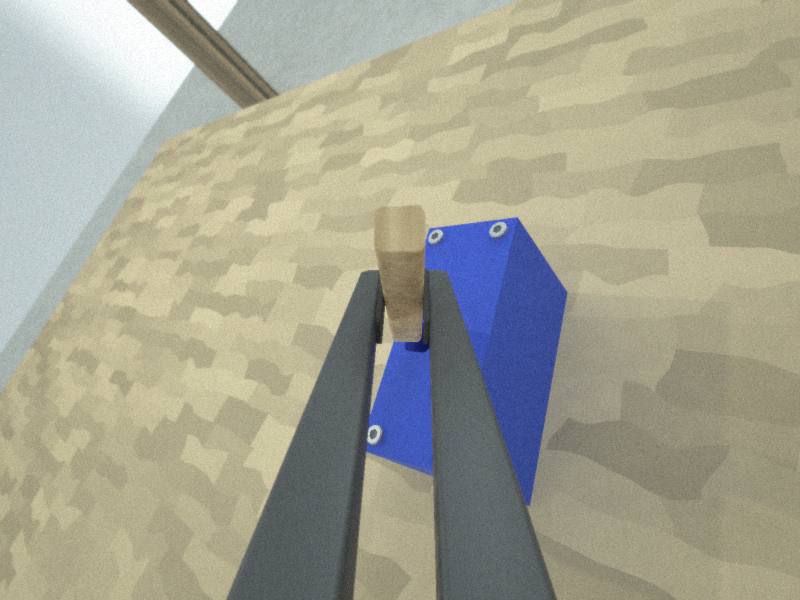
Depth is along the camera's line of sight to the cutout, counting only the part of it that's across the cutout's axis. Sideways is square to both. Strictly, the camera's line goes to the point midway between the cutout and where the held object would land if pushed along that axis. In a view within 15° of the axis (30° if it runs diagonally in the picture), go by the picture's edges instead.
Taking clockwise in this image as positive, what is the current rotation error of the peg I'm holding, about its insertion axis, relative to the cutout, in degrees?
-15°
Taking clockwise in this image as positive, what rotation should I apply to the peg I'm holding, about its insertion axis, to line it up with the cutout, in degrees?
+15°
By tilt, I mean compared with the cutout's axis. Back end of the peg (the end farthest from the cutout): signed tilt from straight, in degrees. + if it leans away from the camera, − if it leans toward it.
-33°
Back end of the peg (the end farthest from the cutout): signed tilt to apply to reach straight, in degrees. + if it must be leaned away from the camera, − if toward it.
33°
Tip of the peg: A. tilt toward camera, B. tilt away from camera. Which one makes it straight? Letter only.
A
